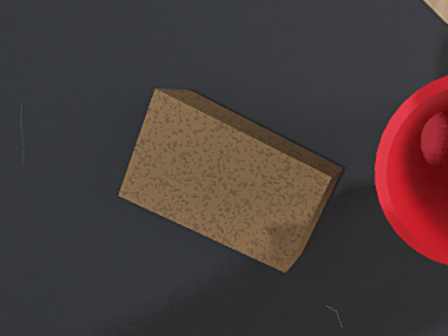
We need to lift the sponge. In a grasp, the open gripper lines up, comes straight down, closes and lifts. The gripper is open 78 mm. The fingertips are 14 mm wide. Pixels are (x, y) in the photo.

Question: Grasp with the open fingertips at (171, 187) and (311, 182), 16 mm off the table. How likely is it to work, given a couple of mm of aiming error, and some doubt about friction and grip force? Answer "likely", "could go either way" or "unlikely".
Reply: unlikely
